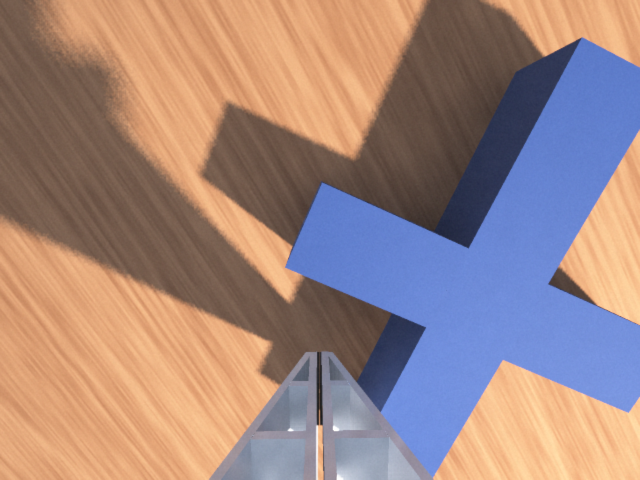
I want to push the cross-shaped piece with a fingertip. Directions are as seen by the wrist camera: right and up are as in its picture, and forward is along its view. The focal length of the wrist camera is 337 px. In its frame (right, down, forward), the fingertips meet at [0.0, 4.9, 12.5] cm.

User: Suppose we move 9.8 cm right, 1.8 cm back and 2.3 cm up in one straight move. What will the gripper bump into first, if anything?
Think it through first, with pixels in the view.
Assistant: Path of the gripper's tip: [319, 370] to [625, 320]
Height above the table: 1.5 cm to 2.9 cm
After 1.2 cm, a finger hits the cross-shaped piece at [381, 412].
Answer: The cross-shaped piece

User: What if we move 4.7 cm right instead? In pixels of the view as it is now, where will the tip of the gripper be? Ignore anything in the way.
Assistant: [446, 370]

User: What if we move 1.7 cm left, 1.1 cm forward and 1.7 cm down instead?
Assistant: [276, 402]
